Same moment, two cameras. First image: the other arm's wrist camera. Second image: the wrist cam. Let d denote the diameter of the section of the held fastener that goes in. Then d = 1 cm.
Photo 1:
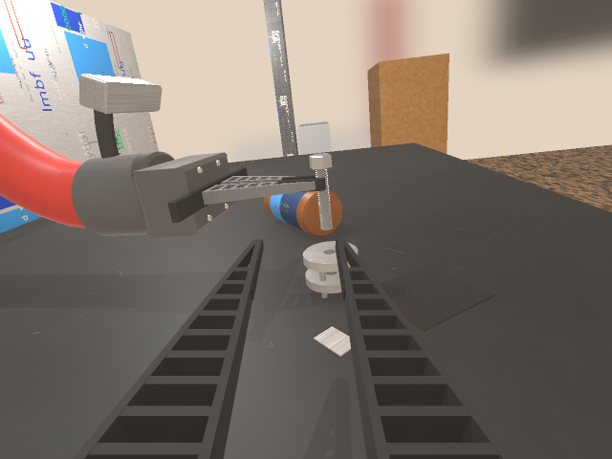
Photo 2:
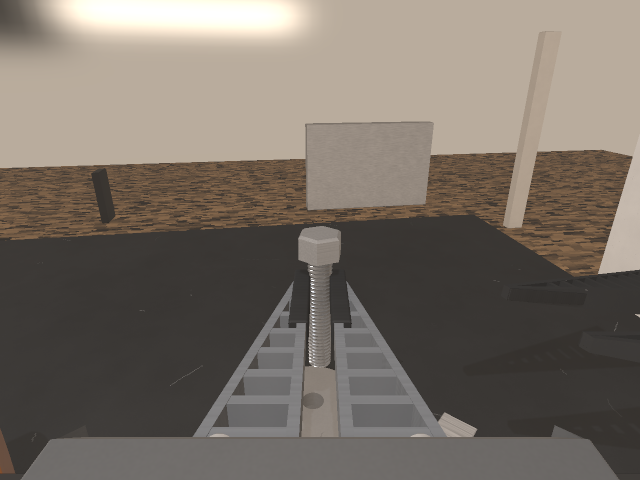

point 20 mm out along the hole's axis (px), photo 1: (327, 230)
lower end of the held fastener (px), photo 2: (319, 360)
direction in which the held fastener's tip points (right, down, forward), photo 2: [0.00, 0.93, 0.38]
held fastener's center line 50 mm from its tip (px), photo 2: (320, 258)
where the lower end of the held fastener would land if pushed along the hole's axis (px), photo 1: (329, 253)
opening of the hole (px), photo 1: (329, 251)

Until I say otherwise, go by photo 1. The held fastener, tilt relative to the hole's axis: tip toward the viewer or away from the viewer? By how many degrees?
0 deg
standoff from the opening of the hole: 22.8 mm

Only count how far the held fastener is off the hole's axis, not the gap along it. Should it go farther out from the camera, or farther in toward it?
Farther out from the camera, 3.0 mm.

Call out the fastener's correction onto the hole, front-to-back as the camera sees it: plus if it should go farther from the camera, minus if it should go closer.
+3.0 mm
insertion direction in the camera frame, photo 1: [0.11, 0.94, 0.32]

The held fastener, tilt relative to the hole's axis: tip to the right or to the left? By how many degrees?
0 deg
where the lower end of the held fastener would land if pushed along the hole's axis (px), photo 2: (319, 400)
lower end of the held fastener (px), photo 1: (326, 228)
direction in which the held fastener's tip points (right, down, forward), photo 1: [0.11, 0.94, 0.32]
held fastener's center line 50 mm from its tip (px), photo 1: (321, 168)
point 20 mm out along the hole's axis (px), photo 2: (312, 366)
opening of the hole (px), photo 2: (312, 400)

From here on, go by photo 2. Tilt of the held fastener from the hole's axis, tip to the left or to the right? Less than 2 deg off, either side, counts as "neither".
neither
